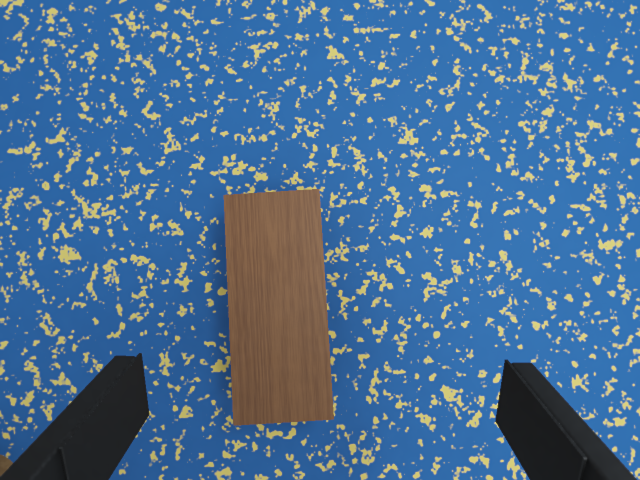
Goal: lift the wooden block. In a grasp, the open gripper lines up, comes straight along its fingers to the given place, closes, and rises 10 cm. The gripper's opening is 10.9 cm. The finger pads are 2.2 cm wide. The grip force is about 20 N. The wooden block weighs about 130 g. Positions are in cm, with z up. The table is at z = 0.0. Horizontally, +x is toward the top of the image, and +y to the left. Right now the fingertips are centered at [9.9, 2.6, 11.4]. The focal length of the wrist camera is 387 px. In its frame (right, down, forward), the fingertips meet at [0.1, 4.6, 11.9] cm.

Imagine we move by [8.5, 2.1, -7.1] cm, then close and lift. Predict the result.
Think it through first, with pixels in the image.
Open fingertips: [174, 172] and [387, 175]
Their height above the table: 4.3 cm
Way in: clear.
Between the pads: nothing. They close 0.2 cm short of it.
Answer: The fingers miss it, and close on air.

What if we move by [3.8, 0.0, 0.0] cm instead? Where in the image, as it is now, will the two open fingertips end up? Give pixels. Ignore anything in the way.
[149, 261] and [495, 266]

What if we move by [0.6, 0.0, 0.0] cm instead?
[146, 363] and [498, 369]
